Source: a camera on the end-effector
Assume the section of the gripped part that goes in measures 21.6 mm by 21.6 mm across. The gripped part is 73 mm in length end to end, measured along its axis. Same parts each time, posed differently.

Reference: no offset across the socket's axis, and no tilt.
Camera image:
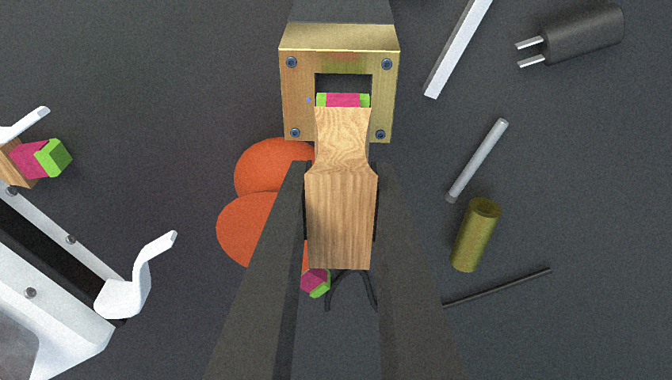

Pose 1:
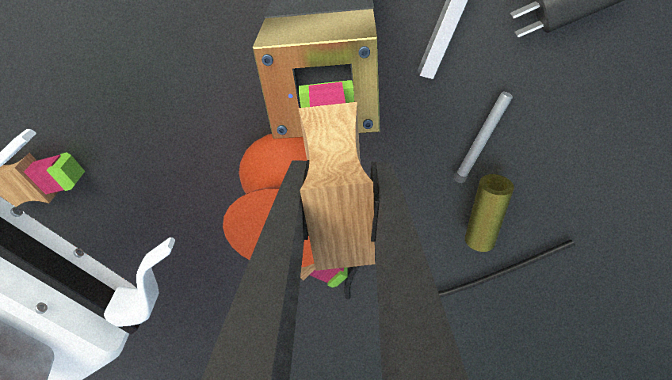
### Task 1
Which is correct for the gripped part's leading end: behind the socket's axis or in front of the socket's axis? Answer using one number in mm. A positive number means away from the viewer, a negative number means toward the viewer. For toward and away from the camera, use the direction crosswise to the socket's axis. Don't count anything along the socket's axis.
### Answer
-1.9
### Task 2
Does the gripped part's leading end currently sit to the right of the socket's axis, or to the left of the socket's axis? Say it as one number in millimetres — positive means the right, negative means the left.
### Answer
1.2
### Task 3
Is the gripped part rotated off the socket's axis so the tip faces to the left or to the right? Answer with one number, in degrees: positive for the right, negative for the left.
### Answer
-6
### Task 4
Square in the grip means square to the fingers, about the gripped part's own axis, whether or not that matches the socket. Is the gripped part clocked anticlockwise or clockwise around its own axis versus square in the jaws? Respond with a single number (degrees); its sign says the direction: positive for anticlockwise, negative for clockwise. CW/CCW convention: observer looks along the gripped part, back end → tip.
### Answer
5
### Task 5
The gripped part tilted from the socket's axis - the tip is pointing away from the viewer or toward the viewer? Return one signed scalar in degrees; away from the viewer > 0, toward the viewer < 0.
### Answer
-3
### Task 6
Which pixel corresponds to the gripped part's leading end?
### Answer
[327, 100]
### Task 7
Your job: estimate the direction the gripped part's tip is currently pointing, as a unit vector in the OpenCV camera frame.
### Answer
[-0.07, -0.70, 0.71]

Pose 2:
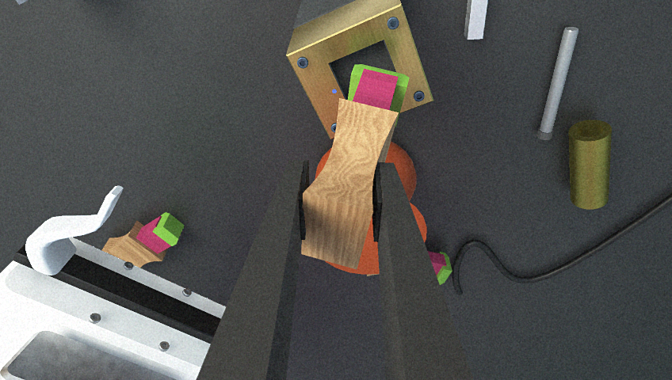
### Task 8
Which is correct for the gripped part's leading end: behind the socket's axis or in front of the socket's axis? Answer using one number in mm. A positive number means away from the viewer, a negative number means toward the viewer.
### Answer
-2.1
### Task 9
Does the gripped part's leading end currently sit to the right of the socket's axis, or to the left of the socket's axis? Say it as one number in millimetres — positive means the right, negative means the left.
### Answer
5.0
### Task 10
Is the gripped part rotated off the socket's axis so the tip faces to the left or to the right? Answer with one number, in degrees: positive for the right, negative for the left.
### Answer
16
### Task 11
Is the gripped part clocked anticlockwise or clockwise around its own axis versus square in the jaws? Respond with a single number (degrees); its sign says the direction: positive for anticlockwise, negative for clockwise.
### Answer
-4
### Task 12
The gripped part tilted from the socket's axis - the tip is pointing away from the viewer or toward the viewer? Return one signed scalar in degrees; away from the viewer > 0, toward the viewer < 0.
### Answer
-14
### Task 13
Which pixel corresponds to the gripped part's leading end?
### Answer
[379, 85]
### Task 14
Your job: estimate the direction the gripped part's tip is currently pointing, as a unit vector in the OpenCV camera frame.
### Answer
[0.26, -0.78, 0.56]

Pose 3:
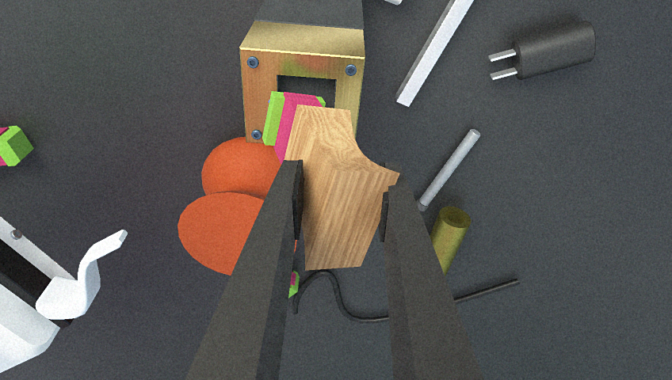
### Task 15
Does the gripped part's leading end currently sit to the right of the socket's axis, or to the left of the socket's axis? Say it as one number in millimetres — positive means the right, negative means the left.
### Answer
-6.4
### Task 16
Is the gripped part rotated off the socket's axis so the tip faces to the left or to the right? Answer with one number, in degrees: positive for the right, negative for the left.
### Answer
-21
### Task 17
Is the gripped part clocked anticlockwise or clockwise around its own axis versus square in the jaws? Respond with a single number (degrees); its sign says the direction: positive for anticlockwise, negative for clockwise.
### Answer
-16
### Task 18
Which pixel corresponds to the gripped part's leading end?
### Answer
[289, 113]
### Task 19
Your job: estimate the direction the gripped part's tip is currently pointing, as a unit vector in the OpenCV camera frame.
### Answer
[-0.34, -0.60, 0.73]

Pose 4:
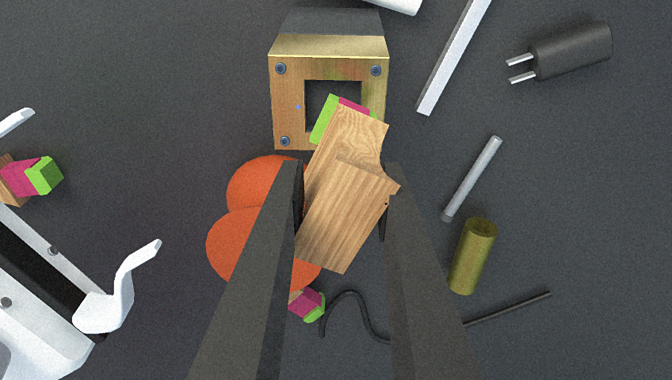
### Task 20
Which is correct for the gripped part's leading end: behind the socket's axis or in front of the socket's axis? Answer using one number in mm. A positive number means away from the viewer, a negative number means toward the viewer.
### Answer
2.5
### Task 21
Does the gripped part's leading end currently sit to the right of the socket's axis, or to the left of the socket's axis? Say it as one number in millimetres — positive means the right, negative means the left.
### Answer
4.7
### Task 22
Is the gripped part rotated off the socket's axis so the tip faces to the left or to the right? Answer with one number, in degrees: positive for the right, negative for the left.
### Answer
0
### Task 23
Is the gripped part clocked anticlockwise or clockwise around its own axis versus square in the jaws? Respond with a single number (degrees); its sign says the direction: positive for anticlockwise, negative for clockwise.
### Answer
-24
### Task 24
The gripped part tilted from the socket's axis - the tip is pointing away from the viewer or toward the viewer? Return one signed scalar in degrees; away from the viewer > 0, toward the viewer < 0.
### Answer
0
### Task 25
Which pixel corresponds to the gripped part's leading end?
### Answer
[342, 120]
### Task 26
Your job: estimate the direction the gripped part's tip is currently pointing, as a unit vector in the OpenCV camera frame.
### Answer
[0.02, -0.55, 0.83]

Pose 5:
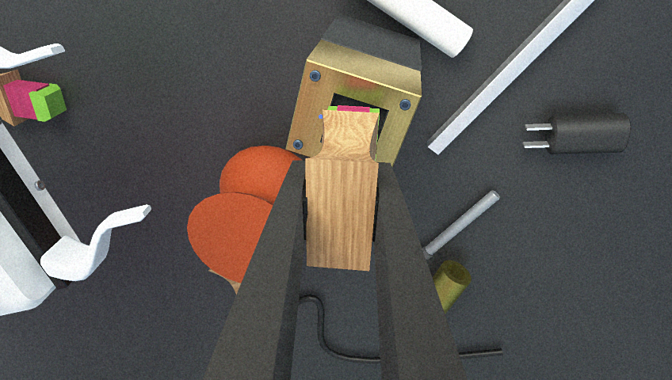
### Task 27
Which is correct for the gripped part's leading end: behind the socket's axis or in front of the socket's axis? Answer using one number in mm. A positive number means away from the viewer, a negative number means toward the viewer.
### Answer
-2.2
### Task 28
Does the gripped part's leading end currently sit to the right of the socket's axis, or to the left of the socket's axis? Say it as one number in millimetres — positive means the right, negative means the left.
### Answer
0.1
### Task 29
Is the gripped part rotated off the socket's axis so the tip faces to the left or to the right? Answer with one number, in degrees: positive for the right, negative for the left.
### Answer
-3
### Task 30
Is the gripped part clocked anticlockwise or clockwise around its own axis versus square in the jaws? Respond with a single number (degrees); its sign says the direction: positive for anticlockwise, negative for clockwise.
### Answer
-1
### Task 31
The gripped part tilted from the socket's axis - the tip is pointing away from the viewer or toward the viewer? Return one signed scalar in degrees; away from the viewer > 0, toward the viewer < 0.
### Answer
3
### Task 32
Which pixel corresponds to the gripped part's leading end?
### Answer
[353, 127]
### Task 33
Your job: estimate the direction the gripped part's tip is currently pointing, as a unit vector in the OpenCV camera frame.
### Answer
[0.09, -0.50, 0.86]

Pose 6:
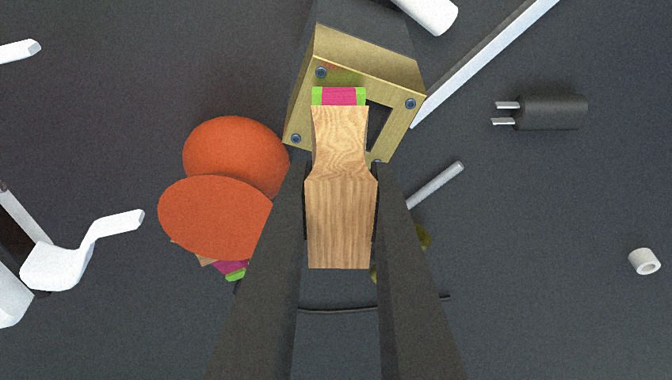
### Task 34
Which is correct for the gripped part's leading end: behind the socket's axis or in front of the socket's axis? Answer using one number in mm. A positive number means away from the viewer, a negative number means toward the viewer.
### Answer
-10.3
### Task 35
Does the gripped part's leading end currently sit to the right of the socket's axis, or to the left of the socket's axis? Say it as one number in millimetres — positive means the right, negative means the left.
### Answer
-7.3
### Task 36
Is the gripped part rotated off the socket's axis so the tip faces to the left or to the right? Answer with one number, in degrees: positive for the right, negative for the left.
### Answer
0
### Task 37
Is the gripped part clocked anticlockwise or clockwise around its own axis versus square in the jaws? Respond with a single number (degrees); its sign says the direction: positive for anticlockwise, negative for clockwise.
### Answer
0
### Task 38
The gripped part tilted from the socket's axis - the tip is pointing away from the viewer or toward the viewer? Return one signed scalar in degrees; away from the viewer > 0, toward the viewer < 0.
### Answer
-1
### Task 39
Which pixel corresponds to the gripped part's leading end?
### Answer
[338, 105]
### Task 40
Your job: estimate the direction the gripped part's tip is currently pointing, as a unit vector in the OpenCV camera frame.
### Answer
[0.00, -0.67, 0.74]

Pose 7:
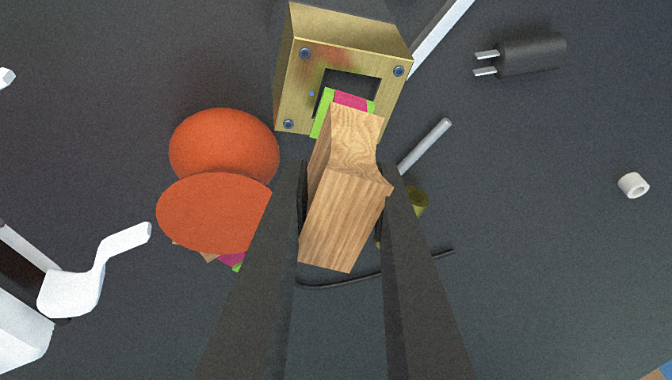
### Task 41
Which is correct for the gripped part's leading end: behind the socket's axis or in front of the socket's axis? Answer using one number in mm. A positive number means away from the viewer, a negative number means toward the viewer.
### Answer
1.7
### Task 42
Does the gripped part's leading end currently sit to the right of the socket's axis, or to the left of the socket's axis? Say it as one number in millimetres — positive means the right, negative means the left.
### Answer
-3.3
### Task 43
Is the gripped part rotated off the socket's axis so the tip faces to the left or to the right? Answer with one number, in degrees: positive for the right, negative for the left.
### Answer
7
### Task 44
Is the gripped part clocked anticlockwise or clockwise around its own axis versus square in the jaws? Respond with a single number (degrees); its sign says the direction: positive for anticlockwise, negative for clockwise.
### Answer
-17
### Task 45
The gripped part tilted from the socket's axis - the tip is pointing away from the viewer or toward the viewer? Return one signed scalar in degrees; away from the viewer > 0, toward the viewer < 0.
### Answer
9
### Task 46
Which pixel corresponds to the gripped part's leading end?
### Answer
[341, 111]
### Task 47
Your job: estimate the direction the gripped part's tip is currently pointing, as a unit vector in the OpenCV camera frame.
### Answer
[0.02, -0.62, 0.78]
